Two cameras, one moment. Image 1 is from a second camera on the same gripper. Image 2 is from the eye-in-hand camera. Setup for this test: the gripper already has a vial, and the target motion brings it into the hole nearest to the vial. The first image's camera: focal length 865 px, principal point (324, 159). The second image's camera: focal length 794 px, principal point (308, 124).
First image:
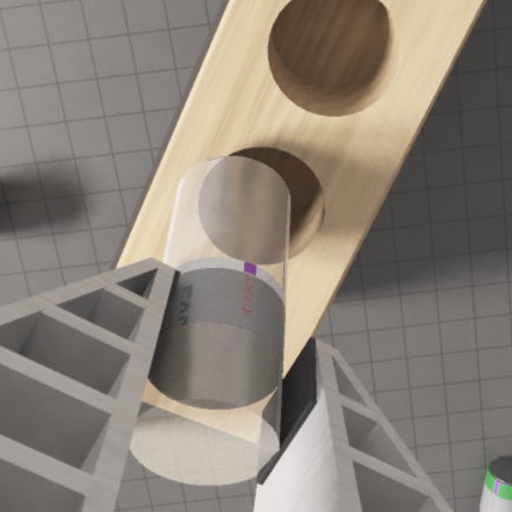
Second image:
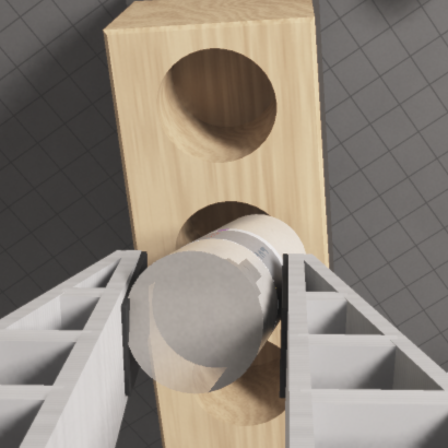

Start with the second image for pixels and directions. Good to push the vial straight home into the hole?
No. Swing the vial's rear end 11° right and 18° to the far side, pivoting on its tip. Shift the vial 7 mm left. Then guide it straight in.
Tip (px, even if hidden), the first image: (234, 196)
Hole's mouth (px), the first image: (261, 207)
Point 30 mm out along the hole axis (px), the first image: (254, 268)
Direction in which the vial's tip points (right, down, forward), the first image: [0.00, -0.63, 0.78]
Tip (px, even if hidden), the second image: (258, 263)
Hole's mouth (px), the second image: (231, 252)
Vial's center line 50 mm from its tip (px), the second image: (205, 310)
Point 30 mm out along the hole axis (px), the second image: (221, 321)
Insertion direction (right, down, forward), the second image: [-0.02, -0.31, 0.95]
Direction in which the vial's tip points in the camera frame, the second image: [0.12, 0.01, 0.99]
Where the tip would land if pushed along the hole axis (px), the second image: (259, 255)
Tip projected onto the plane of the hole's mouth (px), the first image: (235, 190)
